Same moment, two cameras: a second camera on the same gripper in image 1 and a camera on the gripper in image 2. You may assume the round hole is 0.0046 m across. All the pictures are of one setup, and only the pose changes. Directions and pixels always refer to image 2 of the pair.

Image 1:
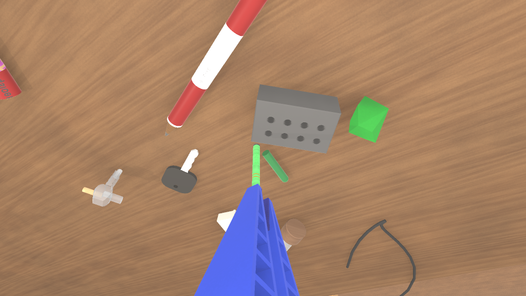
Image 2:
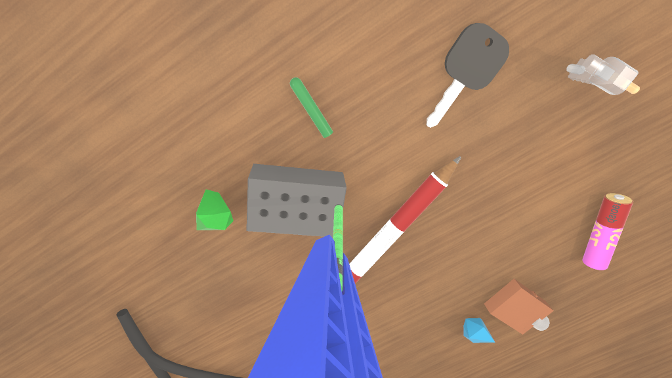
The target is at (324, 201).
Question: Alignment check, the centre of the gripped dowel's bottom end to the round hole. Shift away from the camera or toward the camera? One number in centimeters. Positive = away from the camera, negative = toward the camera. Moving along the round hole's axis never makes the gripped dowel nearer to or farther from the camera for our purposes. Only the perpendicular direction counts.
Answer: 0.11
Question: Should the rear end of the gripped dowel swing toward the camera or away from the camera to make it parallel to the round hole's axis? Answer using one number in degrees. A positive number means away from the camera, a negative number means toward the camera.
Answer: 3
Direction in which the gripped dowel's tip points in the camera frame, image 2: [0.02, -0.40, 0.91]
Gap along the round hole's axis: 1.08 cm

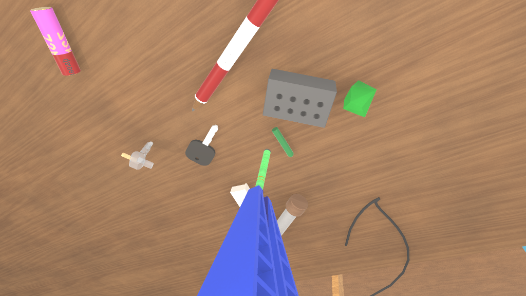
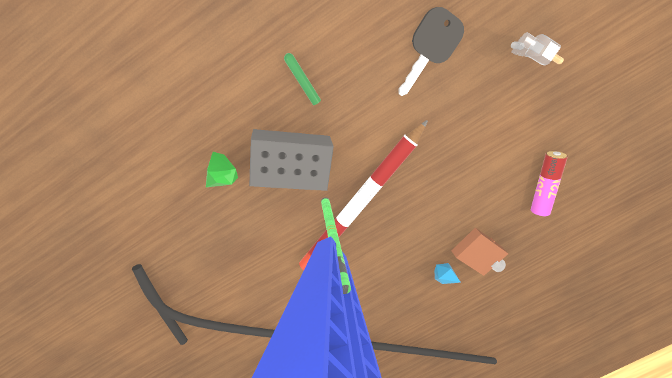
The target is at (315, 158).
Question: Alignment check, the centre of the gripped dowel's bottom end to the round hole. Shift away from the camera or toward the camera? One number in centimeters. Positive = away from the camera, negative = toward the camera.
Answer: 0.00
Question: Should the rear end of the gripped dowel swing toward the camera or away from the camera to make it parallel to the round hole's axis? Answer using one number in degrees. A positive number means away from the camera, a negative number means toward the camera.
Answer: 0
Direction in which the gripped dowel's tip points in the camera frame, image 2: [-0.14, -0.46, 0.87]
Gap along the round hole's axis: 5.39 cm

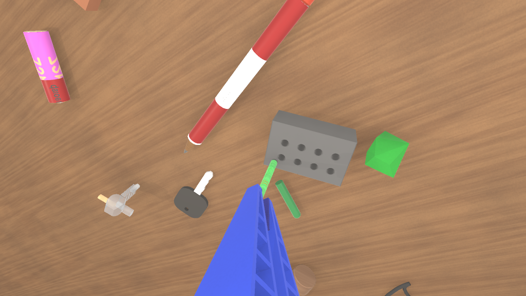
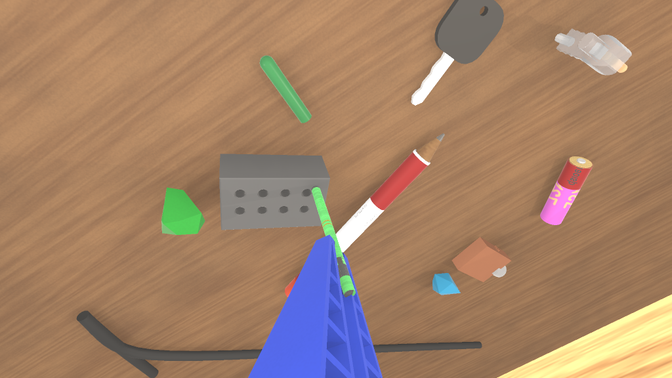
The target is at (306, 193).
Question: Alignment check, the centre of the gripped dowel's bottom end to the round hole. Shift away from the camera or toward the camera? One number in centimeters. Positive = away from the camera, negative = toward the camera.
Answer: 0.20
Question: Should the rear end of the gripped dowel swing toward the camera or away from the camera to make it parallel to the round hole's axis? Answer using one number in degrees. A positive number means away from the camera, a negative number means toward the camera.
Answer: 1
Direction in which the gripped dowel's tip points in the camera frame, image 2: [-0.24, -0.59, 0.77]
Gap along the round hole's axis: 0.14 cm

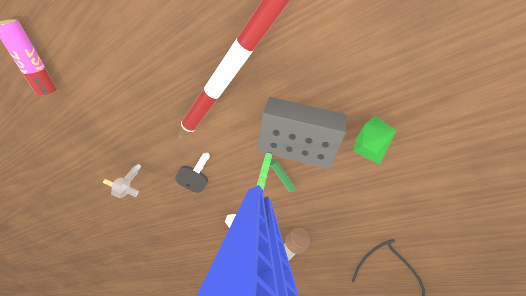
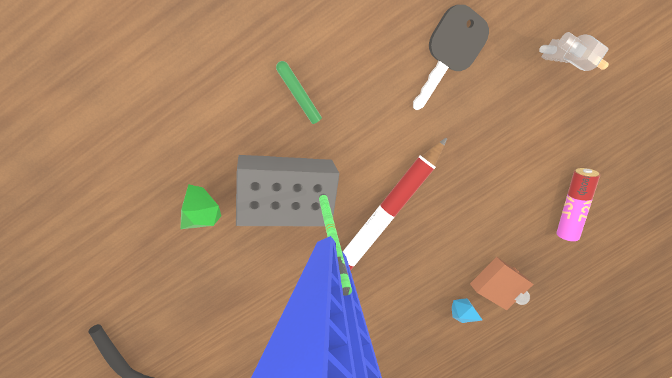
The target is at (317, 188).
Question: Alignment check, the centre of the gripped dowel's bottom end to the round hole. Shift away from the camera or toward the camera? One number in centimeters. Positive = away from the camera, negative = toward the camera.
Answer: -0.06
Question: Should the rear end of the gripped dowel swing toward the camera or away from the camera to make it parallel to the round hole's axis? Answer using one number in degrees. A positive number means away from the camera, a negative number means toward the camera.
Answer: -4
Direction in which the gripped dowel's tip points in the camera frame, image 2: [-0.16, -0.51, 0.85]
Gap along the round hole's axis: 0.94 cm
